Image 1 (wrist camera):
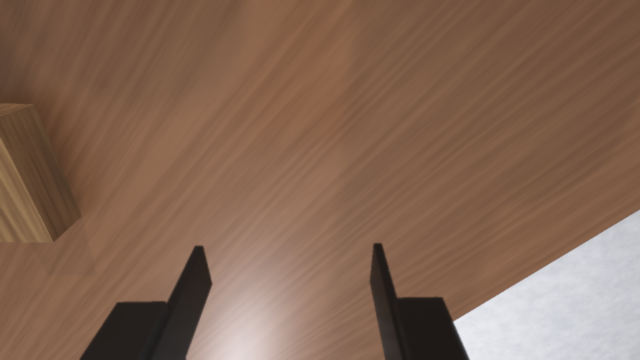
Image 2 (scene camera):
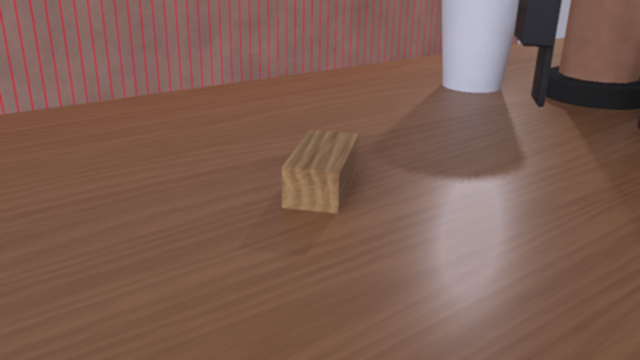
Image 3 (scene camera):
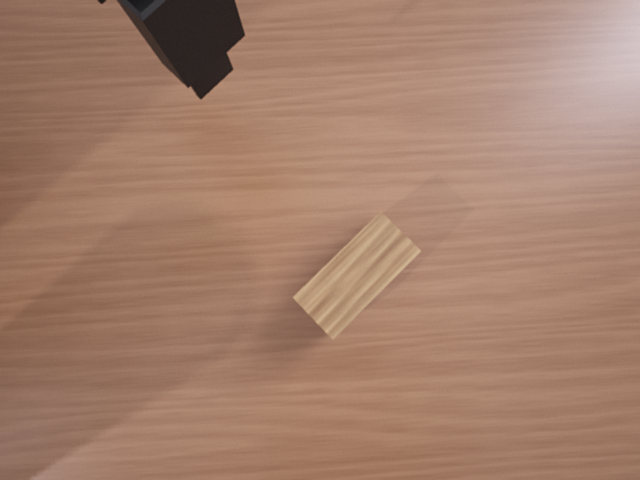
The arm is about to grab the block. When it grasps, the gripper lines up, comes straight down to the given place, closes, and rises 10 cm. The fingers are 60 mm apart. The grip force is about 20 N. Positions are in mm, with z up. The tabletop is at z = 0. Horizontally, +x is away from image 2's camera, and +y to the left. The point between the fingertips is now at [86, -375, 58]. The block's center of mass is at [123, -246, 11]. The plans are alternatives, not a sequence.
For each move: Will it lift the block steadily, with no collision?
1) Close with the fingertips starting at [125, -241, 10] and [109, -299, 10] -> No
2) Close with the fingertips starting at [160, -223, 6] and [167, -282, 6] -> No
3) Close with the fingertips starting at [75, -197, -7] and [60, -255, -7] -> No
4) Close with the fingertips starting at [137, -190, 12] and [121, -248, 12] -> No
